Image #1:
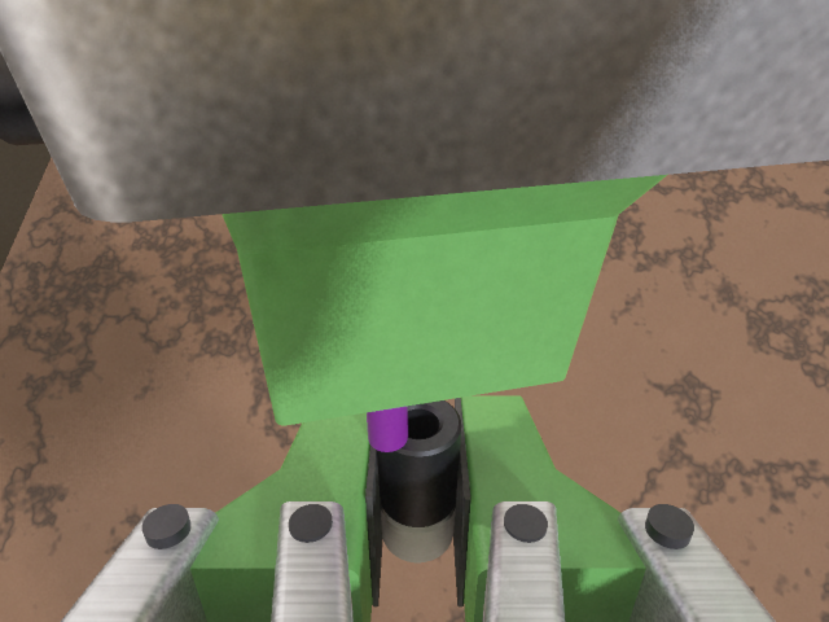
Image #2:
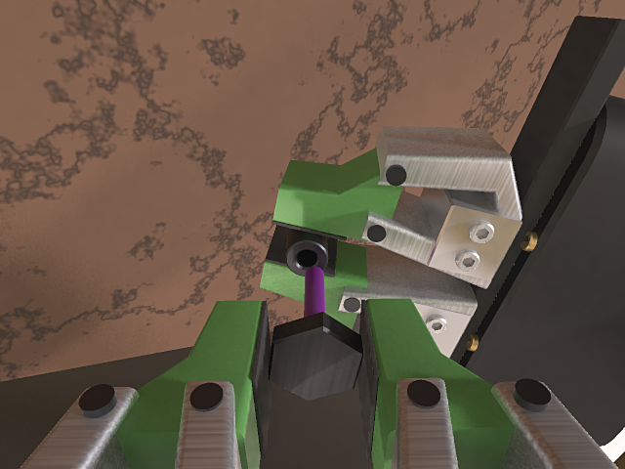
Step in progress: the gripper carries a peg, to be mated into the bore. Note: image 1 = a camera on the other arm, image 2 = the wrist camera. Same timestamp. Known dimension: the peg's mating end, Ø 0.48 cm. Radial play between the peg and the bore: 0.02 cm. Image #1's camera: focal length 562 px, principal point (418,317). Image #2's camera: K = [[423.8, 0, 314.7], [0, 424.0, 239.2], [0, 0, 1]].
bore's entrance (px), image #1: (418,420)
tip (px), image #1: (387,436)
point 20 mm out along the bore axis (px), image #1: (420,285)
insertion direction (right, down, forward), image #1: [-0.01, 0.81, 0.58]
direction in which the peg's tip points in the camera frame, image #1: [-0.01, 0.82, 0.58]
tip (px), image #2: (314,274)
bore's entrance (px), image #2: (306,259)
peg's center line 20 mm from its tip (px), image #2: (314,328)
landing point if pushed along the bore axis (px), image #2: (314,273)
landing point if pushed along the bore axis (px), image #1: (387,437)
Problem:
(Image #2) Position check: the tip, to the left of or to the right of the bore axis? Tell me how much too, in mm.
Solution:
right, 1.9 mm
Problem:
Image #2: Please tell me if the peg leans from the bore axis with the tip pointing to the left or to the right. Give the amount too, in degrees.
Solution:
0°
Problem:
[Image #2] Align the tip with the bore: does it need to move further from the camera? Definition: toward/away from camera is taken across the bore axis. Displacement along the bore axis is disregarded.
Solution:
no
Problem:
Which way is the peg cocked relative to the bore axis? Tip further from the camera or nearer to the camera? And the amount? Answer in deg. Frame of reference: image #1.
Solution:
0°
